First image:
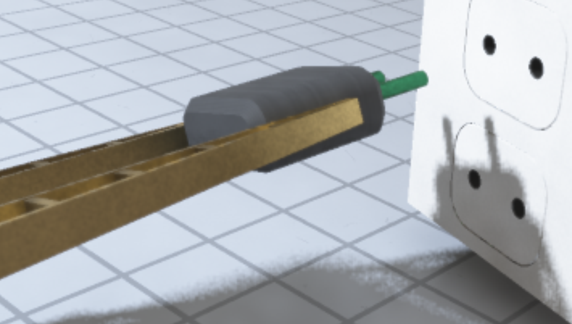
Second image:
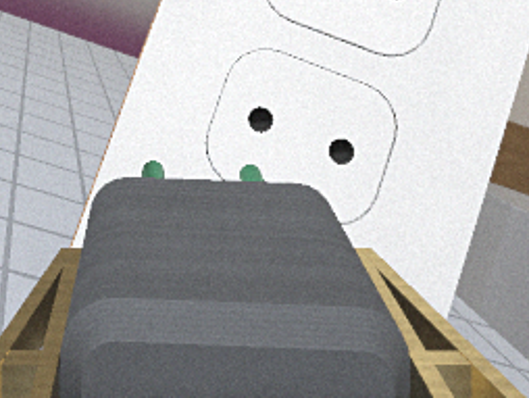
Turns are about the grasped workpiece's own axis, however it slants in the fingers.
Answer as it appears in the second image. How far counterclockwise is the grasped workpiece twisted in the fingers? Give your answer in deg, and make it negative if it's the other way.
-2.3
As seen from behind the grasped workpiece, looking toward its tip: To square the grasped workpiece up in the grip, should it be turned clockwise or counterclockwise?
Counterclockwise
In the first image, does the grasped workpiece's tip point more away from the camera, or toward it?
Away
